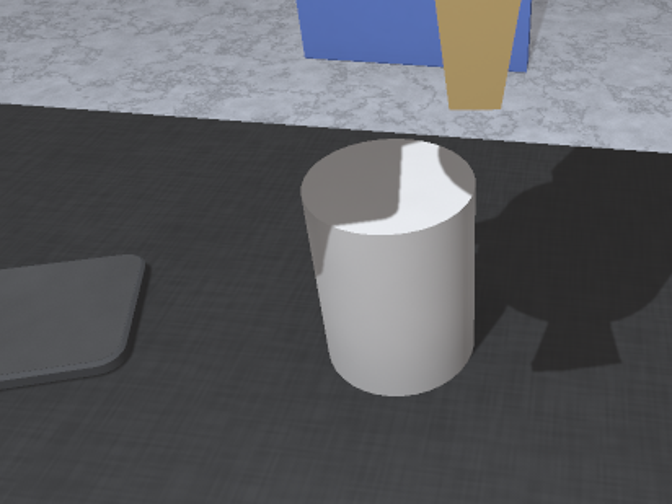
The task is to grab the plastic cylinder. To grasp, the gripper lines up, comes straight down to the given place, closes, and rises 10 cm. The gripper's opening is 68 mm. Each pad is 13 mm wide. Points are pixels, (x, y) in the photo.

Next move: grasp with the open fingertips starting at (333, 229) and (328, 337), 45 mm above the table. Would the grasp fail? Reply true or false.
true
